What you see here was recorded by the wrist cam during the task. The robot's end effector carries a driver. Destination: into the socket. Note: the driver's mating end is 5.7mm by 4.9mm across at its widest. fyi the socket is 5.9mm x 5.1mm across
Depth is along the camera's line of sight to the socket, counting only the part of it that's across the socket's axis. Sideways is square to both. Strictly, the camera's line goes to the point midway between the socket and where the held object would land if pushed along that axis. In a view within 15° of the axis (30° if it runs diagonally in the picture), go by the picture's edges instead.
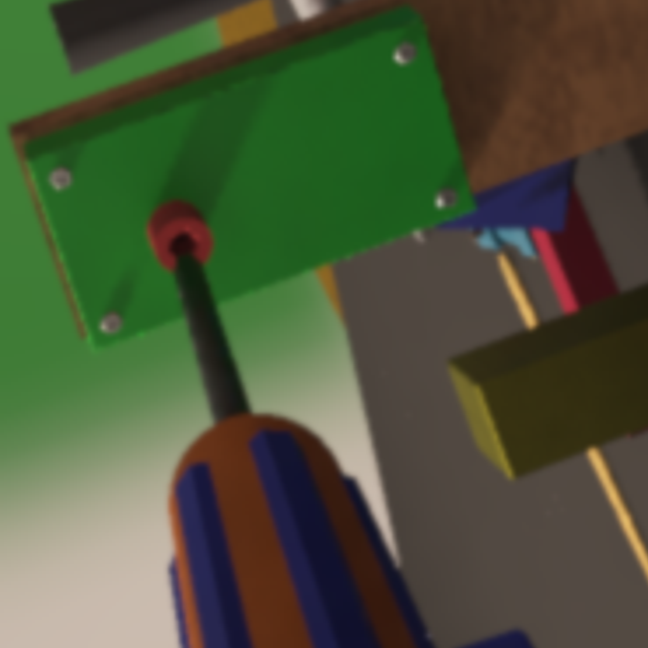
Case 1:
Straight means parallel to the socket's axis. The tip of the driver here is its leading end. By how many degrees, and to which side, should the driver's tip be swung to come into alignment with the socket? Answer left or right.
2 degrees, left
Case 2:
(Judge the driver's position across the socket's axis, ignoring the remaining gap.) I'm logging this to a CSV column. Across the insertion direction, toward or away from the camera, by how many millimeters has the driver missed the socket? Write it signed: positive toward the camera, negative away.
3.1
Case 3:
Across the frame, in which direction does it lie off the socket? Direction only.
left
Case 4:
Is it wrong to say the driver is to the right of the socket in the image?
Yes
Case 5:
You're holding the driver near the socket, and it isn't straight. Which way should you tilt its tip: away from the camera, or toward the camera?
toward
